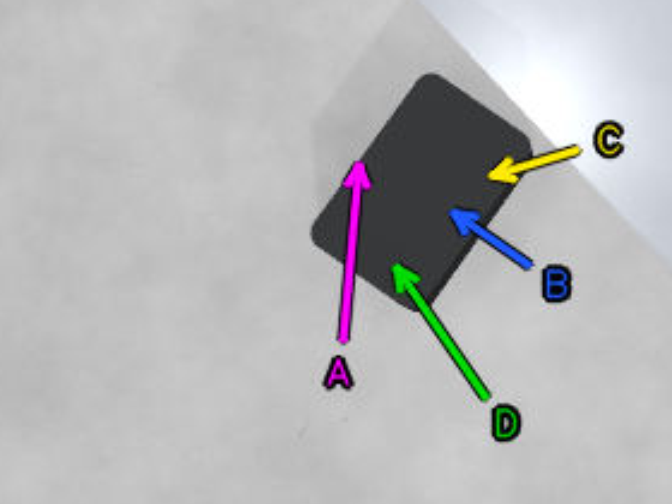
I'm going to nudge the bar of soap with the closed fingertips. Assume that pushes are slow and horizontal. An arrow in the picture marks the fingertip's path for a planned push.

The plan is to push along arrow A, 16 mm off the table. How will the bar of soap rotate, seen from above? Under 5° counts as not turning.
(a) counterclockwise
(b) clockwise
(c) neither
b
